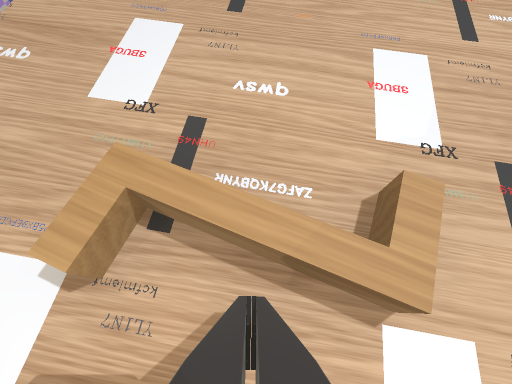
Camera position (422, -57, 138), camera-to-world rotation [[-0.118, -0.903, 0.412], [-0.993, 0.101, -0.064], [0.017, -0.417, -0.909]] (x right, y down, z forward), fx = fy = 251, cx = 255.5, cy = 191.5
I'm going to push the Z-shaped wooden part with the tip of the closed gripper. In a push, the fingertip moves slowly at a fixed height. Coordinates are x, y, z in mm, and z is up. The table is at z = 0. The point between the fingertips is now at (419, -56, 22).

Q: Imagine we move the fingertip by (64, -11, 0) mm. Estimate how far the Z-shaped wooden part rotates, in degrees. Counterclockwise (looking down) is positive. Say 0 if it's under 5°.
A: 23

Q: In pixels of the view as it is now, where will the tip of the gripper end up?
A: (259, 177)

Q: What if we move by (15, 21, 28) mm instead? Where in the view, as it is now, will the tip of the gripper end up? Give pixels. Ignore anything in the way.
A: (184, 275)

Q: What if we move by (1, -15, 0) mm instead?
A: (286, 309)

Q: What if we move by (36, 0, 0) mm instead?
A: (242, 232)
